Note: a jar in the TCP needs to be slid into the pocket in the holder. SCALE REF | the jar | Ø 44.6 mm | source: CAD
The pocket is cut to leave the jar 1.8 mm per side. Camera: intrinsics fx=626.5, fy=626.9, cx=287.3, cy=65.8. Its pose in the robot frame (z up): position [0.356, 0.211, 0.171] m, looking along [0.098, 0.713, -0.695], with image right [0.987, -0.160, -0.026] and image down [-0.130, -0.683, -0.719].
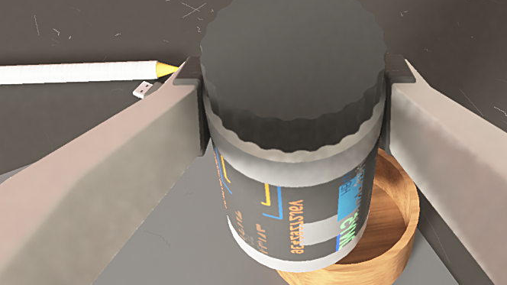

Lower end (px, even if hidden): (297, 206)
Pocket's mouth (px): (339, 198)
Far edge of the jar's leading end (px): (300, 152)
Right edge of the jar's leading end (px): (361, 208)
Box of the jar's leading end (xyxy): [233, 153, 361, 268]
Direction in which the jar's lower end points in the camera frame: [0.03, 0.66, 0.75]
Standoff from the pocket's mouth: 9.2 mm
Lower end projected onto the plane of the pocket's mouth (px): (298, 222)
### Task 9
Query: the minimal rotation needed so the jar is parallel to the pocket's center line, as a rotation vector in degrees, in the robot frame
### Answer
[-5, 1, 0]
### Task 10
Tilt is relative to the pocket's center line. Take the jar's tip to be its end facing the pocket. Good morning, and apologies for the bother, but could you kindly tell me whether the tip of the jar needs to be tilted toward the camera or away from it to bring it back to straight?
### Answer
Toward
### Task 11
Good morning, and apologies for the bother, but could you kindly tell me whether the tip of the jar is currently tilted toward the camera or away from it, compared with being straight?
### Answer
Away
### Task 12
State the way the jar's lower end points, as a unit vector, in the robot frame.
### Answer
[0.01, 0.08, -1.00]
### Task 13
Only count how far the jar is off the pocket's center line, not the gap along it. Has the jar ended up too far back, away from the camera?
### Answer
No
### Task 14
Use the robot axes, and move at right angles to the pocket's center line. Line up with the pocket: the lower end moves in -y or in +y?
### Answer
+y
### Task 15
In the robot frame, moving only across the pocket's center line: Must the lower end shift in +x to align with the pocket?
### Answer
Yes
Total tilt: 5°
